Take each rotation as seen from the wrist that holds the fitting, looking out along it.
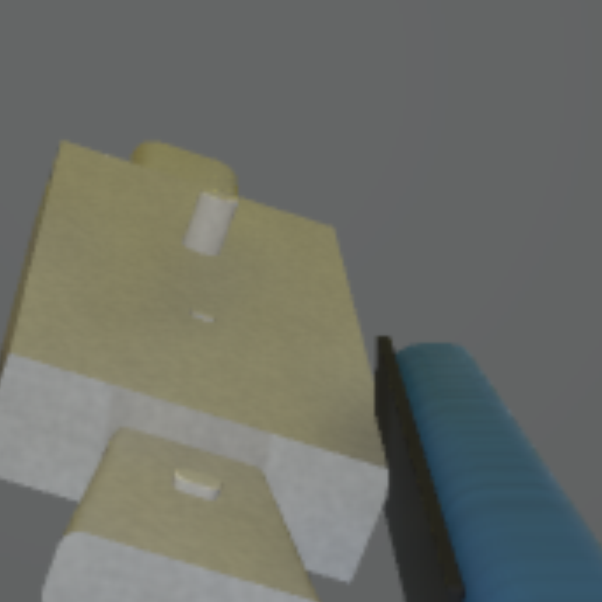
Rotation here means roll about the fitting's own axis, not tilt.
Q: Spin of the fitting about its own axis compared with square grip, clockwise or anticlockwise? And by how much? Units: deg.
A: Clockwise, 19°
